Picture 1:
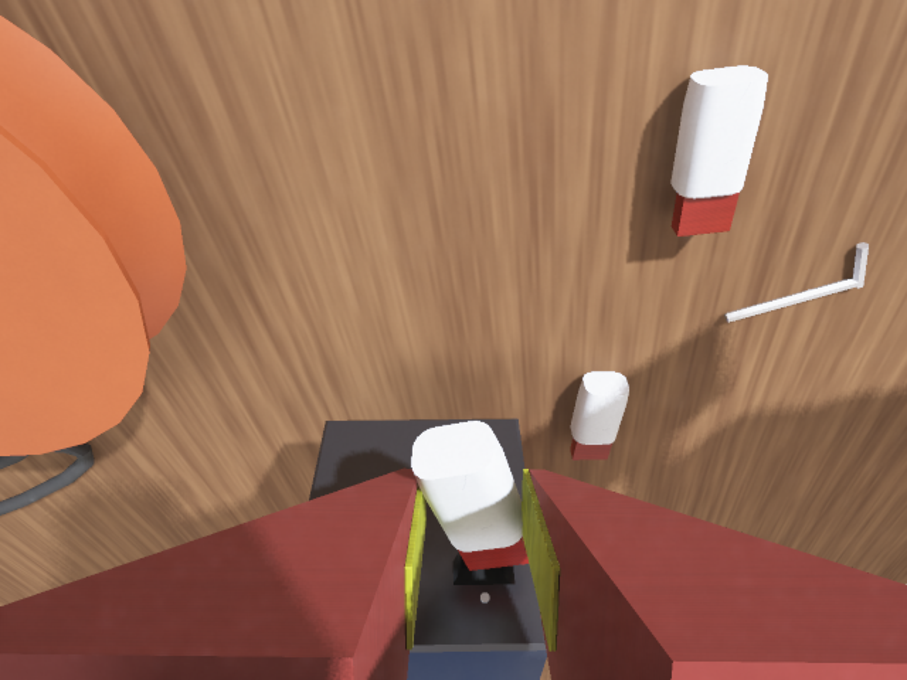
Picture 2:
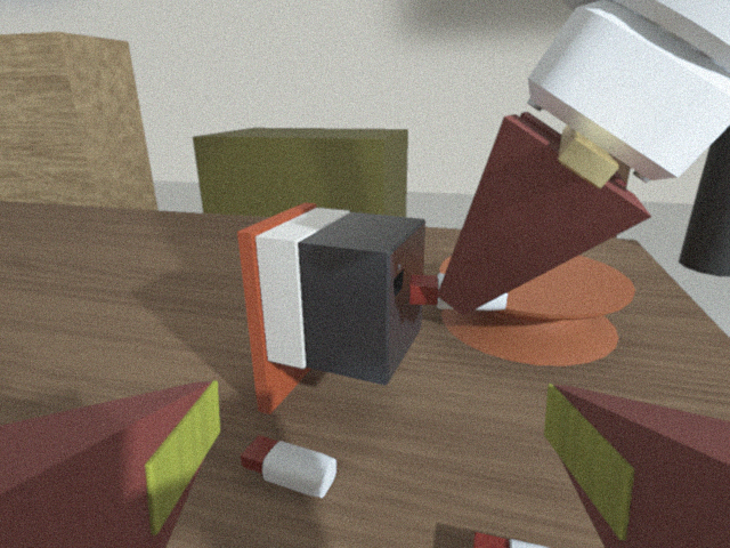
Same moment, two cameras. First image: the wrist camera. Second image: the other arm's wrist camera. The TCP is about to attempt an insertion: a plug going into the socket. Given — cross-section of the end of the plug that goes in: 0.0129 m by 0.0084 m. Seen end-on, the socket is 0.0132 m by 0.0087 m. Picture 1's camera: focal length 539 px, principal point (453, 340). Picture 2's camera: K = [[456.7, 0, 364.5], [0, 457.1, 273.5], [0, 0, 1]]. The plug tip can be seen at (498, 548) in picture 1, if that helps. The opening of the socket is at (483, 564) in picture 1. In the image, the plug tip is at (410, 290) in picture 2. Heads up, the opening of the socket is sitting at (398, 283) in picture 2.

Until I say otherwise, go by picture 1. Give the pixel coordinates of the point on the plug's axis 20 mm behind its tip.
(476, 499)
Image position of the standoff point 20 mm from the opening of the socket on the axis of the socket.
(486, 516)
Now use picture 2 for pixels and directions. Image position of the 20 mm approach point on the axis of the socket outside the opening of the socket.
(446, 290)
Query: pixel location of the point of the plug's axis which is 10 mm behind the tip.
(435, 290)
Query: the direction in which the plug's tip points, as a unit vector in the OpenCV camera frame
[-0.99, -0.03, 0.11]
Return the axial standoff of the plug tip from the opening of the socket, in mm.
6
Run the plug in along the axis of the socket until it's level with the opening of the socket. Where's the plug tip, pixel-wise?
(396, 288)
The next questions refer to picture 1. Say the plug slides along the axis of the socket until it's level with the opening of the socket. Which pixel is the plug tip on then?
(497, 561)
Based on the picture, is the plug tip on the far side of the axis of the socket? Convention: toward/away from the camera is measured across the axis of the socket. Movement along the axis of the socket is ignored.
Yes
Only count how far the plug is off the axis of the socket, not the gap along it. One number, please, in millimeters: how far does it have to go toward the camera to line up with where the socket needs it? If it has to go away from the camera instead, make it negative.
+1 mm
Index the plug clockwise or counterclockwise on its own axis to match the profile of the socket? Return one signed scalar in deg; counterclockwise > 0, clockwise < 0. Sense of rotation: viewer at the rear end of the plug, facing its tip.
1
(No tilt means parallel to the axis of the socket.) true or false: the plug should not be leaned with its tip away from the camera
true
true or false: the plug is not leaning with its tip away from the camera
false
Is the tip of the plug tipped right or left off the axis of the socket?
Right
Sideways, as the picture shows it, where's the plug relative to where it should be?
Too far right
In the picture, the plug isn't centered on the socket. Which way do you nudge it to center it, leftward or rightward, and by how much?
Leftward, 3 mm
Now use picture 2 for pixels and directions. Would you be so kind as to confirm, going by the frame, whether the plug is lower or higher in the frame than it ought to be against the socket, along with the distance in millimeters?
Lower, 2 mm
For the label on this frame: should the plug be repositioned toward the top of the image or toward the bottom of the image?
Top
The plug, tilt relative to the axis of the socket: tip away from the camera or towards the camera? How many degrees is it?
14° towards
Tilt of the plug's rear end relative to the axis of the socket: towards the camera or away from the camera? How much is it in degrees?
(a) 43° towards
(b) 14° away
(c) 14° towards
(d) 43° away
b
